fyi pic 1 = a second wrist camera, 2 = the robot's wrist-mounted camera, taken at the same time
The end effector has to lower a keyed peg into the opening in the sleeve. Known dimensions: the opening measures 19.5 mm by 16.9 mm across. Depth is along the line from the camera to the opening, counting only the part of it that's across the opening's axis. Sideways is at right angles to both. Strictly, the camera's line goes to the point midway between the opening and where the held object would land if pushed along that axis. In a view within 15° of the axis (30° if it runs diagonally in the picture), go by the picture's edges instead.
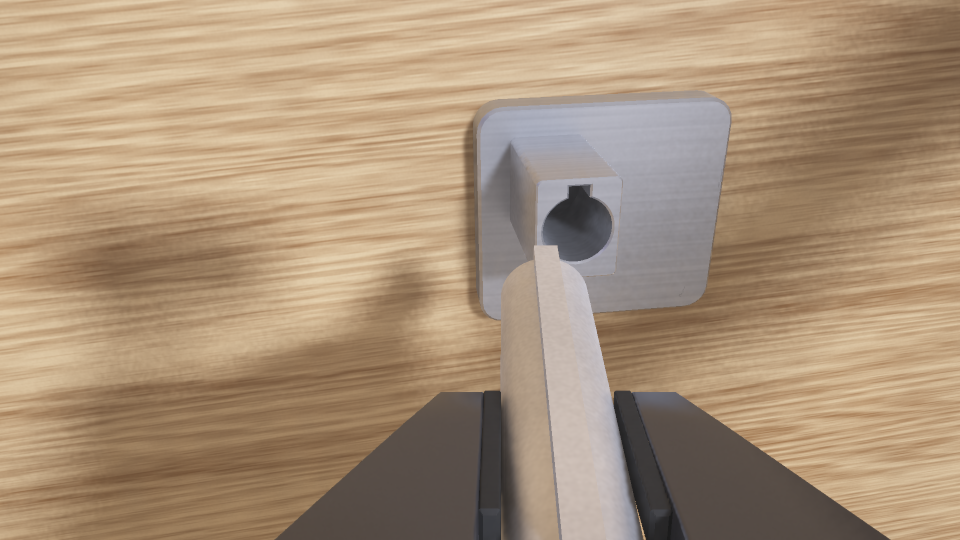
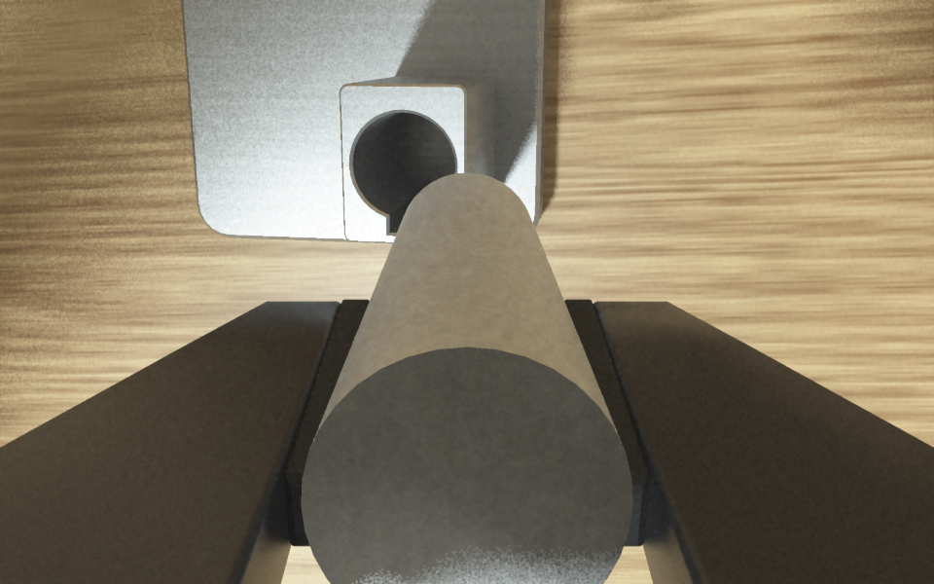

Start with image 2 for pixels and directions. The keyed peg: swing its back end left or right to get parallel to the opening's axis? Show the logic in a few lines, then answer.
Tip at (467,240)
50 mm back along its center line: (467,390)
If it were straight, that would be at (351,397)
The difference has a component of 113.8 px right
At about 14.98 px/mm, that's 113.8 / 14.98 = 7.6 mm
Its back end leans asin(7.6 / 50) = 9° that way, so its tip points left
Answer: left
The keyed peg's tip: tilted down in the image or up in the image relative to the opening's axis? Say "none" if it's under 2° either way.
none
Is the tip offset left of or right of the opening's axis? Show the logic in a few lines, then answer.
Tip at (467,240), opening at (402,166)
Gap along the axis ≈ 37.3 mm
Pushed straight in, it lands at (502,191)
Its miss has a component of 99.5 px right
Scale that way ≈ 6.17 px/mm
Offset = 99.5 / 6.17 = 16.1 mm
Answer: right
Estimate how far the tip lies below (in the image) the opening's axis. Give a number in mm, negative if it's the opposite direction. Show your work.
Tip at (467,240), opening at (402,166)
Gap along the axis ≈ 37.3 mm
Pushed straight in, it lands at (502,191)
Its miss has a component of 22.8 px down in the image
Scale that way ≈ 6.24 px/mm
Offset = 22.8 / 6.24 = 3.7 mm
Answer: 3.7
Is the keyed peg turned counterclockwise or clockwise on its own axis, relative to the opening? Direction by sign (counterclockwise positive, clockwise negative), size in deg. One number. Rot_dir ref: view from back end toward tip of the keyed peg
0
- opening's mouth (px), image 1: (578,230)
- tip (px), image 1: (544,297)
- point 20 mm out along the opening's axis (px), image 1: (601,267)
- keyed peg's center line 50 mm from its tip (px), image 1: (566,501)
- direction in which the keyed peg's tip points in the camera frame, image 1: [0.03, -0.46, 0.89]
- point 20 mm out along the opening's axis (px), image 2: (371,184)
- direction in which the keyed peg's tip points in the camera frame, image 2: [0.00, -0.25, 0.97]
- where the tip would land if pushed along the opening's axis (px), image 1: (511,220)
